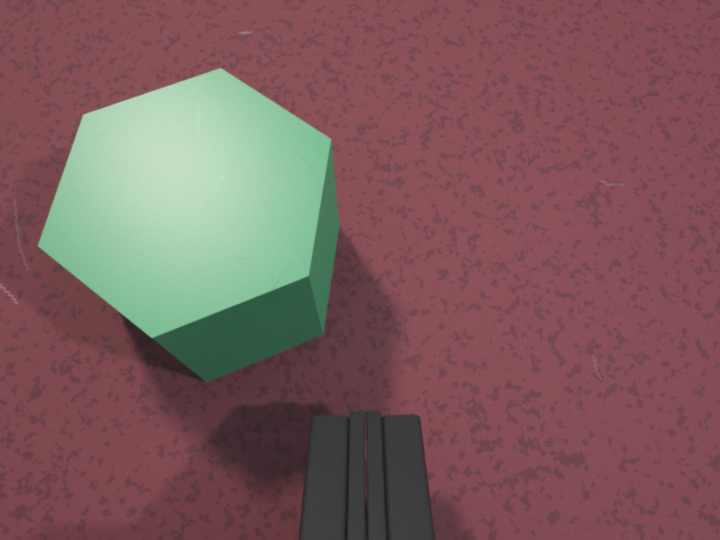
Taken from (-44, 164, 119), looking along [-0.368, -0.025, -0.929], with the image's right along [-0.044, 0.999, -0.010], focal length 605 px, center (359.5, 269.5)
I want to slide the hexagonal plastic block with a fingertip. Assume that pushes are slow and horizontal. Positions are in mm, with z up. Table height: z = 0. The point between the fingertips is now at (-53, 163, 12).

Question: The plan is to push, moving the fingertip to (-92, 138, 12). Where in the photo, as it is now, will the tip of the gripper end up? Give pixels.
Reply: (242, 237)

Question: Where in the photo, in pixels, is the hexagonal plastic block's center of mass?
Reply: (213, 234)

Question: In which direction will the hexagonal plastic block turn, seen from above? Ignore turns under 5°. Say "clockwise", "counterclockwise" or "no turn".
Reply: counterclockwise

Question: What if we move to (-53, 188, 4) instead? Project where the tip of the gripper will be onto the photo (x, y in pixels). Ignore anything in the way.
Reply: (500, 466)

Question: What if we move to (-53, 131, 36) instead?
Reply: (124, 431)
